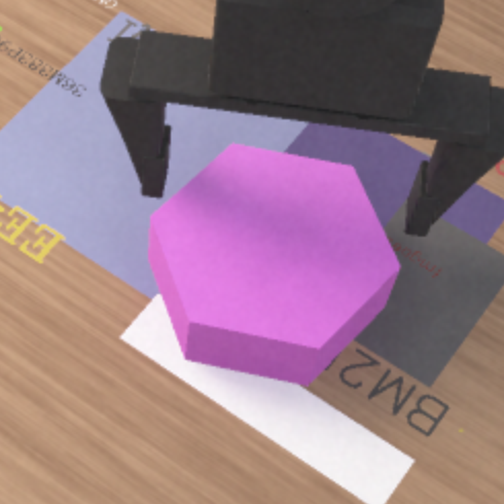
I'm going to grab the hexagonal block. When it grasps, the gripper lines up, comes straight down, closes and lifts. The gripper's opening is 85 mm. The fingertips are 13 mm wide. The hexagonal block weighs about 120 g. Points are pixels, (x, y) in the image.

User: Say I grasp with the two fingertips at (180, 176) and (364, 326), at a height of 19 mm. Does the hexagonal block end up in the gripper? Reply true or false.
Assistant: true
